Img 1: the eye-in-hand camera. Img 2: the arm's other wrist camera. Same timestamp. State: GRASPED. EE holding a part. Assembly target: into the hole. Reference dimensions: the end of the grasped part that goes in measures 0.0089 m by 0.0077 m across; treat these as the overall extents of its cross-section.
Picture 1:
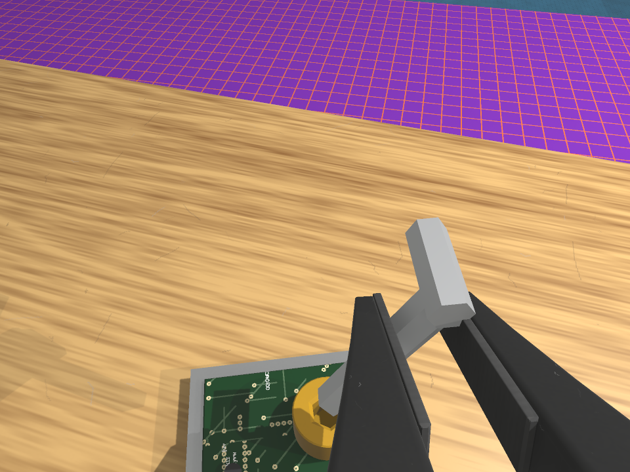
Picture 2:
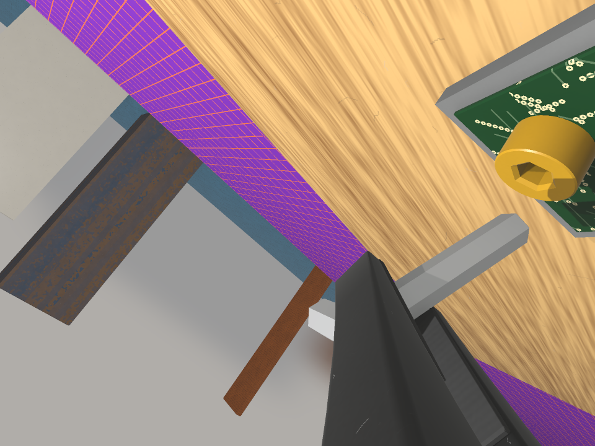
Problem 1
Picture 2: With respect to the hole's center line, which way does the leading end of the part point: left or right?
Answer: right
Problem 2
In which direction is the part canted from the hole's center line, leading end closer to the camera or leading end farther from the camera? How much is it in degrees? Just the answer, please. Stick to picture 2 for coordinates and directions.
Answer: farther, 16°
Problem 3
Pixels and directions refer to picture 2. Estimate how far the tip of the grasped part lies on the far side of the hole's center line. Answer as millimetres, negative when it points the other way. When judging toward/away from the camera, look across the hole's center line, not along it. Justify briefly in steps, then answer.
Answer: Picture 2: leading end at [515, 226], hole at [533, 176]
Picture 1: leading end at [330, 400], hole at [327, 409]
Let g be the gap along the axis, d the offset away from picture 2's camera, and s the offset to the right in picture 2
s ≈ 2.4 mm
In picture 2 it looks 12.3 mm out along the axis: 0.84 g + 0.54 d - 0.01 s = 12.3
In picture 1 it looks 0.7 mm across the axis (right is positive): -0.72 d - 0.69 s = 0.7
Solving: g = 16.8 mm, d = -3.3 mm
Answer: -3.3
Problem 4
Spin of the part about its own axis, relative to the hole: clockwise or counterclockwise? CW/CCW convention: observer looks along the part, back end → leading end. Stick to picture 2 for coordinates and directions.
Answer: clockwise
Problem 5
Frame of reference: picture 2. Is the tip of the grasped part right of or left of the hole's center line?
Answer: right
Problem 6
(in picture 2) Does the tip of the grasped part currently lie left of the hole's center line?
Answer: no
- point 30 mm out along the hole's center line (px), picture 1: [330, 361]
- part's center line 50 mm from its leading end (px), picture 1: [449, 292]
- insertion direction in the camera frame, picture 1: [0.00, 0.67, 0.75]
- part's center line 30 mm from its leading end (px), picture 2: [422, 287]
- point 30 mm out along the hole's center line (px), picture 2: [477, 270]
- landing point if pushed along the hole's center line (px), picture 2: [546, 174]
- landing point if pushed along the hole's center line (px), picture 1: [329, 423]
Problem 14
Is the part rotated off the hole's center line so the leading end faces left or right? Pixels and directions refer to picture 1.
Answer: left
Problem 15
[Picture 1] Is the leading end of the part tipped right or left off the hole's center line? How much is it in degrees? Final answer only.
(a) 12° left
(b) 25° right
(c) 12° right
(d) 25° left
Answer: d
